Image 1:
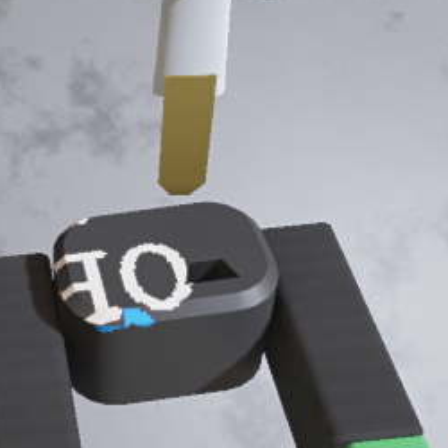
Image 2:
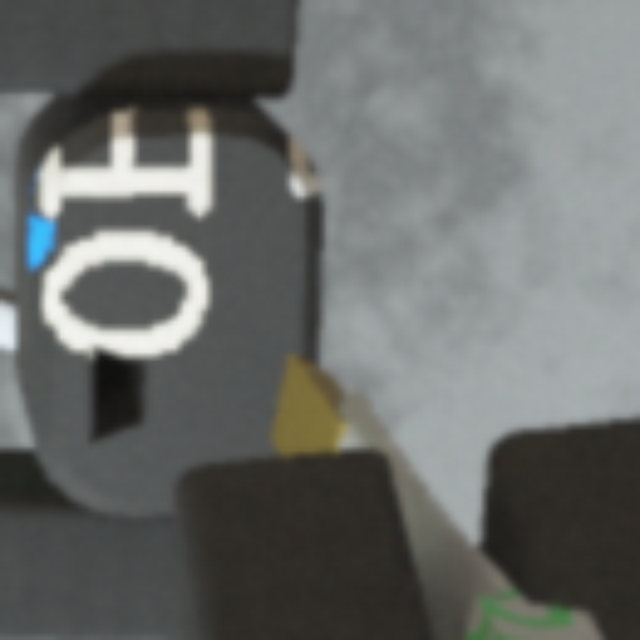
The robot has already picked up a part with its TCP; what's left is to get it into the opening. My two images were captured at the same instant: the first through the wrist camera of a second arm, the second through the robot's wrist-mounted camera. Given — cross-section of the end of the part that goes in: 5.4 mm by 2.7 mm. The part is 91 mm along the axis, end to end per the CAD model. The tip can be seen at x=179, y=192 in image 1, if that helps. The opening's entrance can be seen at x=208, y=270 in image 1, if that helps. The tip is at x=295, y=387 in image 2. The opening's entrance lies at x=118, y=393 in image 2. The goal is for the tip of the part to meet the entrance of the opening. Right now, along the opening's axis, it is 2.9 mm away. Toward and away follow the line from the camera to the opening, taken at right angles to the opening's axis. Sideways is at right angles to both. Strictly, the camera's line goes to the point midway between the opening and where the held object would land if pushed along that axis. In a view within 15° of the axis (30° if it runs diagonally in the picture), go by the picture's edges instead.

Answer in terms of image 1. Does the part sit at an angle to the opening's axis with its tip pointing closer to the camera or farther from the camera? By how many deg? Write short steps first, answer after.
Tip at x=179, y=192
20 mm back along its center line: x=191, y=49
If it were straight, that would be at x=190, y=52
The difference has a component of 2.8 px farther from the camera
At about 5.55 px/mm, that's 2.8 / 5.55 = 0.5 mm
Its tail end leans asin(0.5 / 20) = 1° that way, so its tip points closer to the camera
Answer: Closer, 1°
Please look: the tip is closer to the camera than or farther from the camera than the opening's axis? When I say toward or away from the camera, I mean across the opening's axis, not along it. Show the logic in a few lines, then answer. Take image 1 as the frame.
Image 1: tip at x=179, y=192, opening at x=208, y=270
Image 2: tip at x=295, y=387, opening at x=118, y=393
Let g be the gap along the axis, d the offset away from image 1's camera, and s the offset to the right in image 1
s ≈ -4.2 mm
In image 1 it looks 8.8 mm out along the axis: 0.68 g + 0.73 d + 0.02 s = 8.8
In image 2 it looks 9.9 mm across the axis (right is positive): 0.77 d - 0.64 s = 9.9
Solving: g = 3.0 mm, d = 9.4 mm
Answer: Farther
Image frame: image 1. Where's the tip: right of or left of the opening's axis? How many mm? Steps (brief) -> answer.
Tip at x=179, y=192, opening at x=208, y=270
Gap along the axis ≈ 2.9 mm
Pushed straight in, it lands at x=177, y=210
Its miss has a component of 36.6 px left
Scale that way ≈ 8.73 px/mm
Offset = 36.6 / 8.73 = 4.2 mm
Answer: Left, 4.2 mm
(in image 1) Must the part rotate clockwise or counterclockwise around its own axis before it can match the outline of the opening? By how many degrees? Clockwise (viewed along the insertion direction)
Counterclockwise, 10°
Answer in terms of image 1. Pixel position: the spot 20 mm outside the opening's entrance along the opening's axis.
x=224, y=134
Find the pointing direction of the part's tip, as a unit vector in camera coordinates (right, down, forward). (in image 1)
[0.08, 0.72, 0.69]
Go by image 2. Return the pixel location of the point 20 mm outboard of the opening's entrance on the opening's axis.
x=154, y=488
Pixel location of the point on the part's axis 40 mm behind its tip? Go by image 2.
x=456, y=617
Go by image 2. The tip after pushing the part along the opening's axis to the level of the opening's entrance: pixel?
x=287, y=375
